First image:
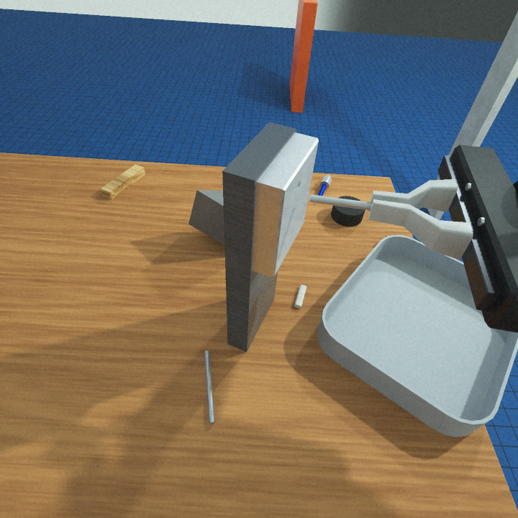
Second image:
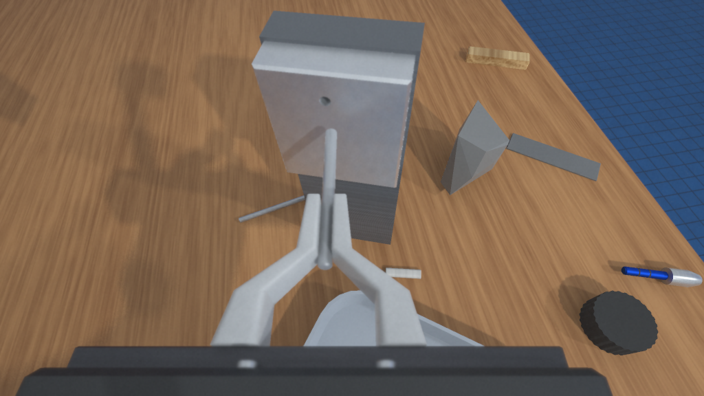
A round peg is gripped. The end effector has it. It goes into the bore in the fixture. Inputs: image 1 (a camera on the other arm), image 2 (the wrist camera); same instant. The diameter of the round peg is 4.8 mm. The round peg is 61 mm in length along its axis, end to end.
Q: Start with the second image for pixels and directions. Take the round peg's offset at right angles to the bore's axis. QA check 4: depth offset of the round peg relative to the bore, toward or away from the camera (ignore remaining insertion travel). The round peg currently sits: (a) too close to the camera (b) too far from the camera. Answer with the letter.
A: b
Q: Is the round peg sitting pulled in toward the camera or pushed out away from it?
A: Pushed out away from the camera, 8 mm.
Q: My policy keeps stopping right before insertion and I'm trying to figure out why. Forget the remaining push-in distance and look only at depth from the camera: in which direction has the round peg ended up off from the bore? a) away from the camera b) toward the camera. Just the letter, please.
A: a
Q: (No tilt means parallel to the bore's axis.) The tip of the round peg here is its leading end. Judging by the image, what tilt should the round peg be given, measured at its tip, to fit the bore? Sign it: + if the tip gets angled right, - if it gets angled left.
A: 10°
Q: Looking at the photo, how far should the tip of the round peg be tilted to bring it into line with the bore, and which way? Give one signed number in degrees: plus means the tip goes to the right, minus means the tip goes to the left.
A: 10°
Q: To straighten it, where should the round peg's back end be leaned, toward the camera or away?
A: It should be leaned away from the camera.
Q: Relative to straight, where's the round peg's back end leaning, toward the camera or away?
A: It's leaning toward the camera.
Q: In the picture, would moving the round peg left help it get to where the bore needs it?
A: Yes
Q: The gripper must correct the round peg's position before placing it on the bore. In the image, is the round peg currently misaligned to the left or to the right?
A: To the right
